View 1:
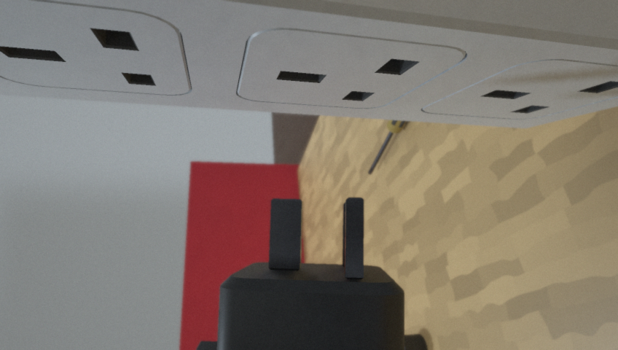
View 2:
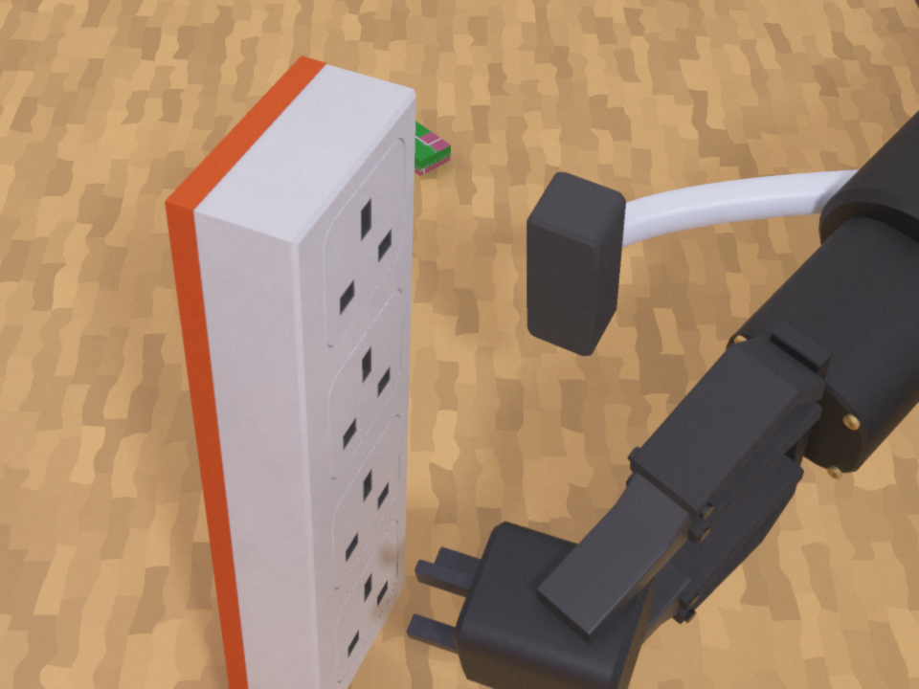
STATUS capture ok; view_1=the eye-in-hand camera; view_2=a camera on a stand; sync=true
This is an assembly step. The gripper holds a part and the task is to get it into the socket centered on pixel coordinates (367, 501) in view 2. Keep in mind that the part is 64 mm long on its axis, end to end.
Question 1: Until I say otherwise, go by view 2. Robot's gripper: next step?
Swing the part's tail end 2° toward the bottom of the picture, pivoting on its leading end. Roll it 17° clockwise, as seen from its tail end. Shift the part 16 mm toward the top of the picture and 10 mm further from the camera. Then guide it straight in.
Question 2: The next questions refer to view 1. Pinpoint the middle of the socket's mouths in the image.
(334, 80)
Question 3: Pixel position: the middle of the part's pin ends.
(315, 199)
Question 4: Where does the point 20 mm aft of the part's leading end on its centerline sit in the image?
(313, 277)
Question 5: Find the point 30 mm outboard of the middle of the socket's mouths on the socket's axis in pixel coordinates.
(333, 217)
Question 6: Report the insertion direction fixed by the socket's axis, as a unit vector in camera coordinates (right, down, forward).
[0.01, -1.00, 0.07]
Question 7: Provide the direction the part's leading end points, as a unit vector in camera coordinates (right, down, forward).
[0.02, -0.99, 0.11]
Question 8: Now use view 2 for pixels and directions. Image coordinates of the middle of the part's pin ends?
(420, 579)
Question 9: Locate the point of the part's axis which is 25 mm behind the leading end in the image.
(501, 606)
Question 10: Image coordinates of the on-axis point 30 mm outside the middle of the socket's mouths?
(458, 535)
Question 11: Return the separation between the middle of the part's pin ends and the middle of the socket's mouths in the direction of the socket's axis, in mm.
26
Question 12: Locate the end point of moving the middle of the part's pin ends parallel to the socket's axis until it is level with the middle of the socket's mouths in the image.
(339, 548)
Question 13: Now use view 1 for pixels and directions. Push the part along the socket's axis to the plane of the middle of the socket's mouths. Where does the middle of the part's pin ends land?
(316, 101)
